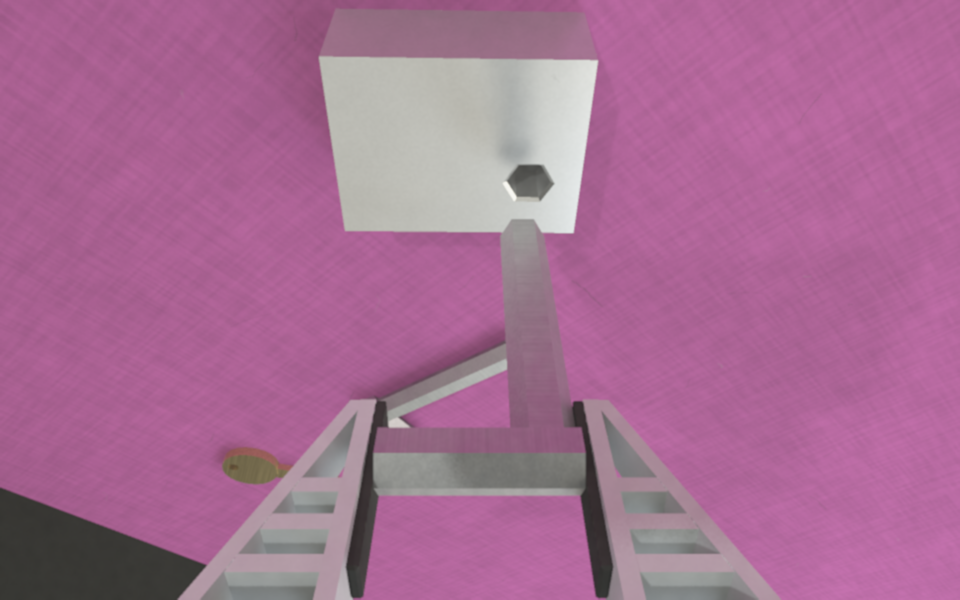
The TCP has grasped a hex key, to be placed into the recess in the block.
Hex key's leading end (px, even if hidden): (522, 234)
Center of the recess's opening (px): (528, 183)
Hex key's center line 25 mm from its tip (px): (529, 302)
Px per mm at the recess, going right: 4.6
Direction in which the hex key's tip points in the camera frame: [0.00, -0.55, 0.83]
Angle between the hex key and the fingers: 0°
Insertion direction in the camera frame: [-0.01, -0.70, 0.71]
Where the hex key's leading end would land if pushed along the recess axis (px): (518, 192)
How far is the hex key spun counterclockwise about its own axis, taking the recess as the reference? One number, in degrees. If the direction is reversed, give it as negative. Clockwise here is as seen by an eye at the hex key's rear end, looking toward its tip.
1
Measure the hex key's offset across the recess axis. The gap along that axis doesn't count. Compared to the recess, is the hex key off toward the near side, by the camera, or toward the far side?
Toward the far side, 2.0 mm.
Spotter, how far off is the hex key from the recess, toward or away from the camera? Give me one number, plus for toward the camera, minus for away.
-2.0 mm
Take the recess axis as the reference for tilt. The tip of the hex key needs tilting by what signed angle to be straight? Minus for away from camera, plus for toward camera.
+11°
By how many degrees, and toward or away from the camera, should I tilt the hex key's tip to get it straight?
11 degrees, toward the camera.
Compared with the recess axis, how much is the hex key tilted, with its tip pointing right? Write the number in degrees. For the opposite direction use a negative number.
-1
